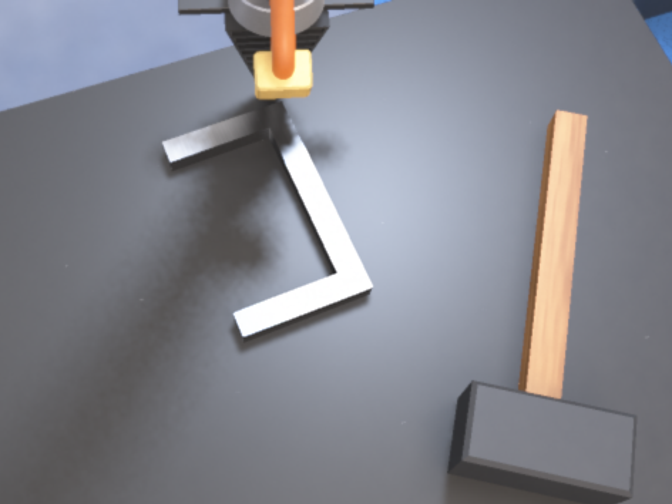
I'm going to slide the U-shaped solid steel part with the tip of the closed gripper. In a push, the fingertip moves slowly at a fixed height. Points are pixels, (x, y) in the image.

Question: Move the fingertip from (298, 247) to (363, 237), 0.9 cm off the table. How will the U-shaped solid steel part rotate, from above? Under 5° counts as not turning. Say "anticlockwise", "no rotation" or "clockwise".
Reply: anticlockwise
